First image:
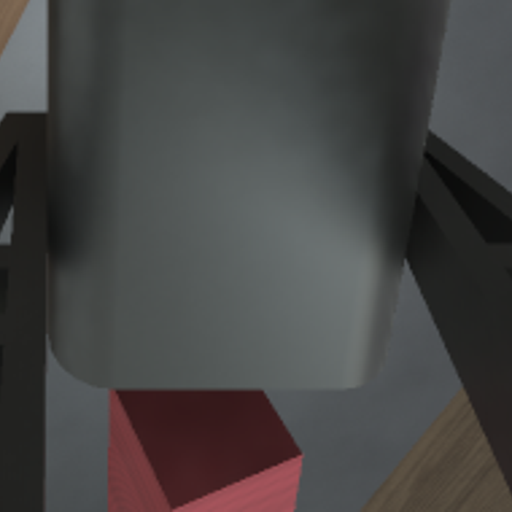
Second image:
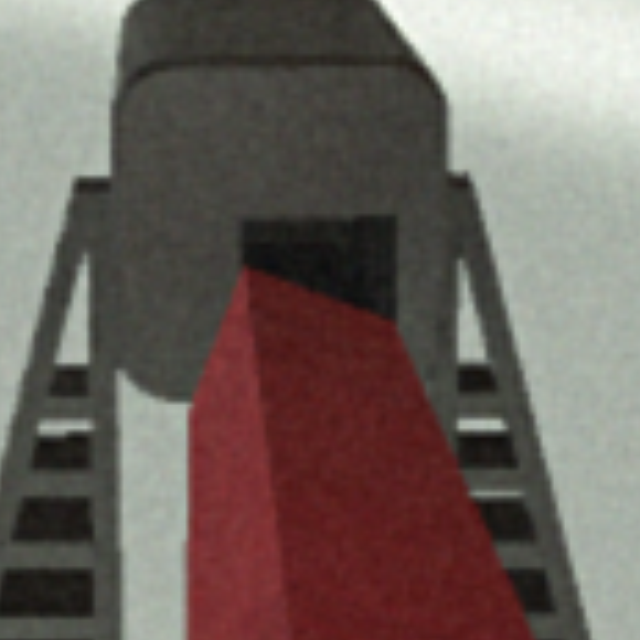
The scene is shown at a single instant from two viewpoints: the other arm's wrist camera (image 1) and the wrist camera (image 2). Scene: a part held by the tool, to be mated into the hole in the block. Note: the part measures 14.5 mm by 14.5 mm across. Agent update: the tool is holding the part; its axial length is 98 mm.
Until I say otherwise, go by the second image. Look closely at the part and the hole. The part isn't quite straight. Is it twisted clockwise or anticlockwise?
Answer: clockwise

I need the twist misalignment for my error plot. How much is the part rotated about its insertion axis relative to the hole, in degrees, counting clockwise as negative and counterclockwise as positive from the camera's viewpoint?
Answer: -21°

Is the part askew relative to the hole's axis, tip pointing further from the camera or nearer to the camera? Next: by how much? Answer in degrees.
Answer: 5° further

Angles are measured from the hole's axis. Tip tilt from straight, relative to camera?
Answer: 5° away from the camera.

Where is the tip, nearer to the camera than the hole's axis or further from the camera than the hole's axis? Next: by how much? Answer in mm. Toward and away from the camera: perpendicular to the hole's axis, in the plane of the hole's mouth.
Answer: 2.5 mm further

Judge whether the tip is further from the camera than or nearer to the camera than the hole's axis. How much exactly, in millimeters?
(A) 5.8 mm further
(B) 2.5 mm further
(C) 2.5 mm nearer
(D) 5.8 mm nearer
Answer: B

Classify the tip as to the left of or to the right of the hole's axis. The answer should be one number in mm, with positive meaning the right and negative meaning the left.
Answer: -4.2

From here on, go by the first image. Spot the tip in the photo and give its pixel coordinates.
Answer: (202, 415)

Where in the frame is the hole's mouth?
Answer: (170, 296)

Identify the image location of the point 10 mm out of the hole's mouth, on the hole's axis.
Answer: (165, 368)

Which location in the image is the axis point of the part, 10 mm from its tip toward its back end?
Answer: (197, 474)

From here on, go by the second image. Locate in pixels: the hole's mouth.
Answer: (319, 292)

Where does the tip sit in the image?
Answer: (290, 368)

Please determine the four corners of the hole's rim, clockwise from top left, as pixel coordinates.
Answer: (241, 217), (398, 216), (396, 365), (241, 366)

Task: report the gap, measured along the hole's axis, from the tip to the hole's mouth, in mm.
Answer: 12.6

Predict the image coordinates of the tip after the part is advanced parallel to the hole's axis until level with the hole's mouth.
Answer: (282, 326)

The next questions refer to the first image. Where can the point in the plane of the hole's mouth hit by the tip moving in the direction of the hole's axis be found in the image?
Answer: (209, 323)
